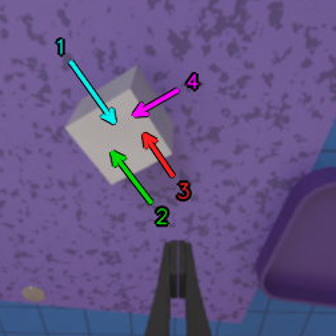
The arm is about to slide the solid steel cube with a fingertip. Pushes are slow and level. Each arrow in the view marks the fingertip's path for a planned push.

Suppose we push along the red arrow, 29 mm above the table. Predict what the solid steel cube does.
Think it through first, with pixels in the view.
The push goes from [172, 175] to [144, 135].
In the view, it goes mostly up.
The center of mass is at [124, 125].
The push's line passes right of the center of mass.
Pushing up, right of the center of mass, turns it counterclockwise.
Answer: It slides, and turns counterclockwise by about 15° (seen from above).
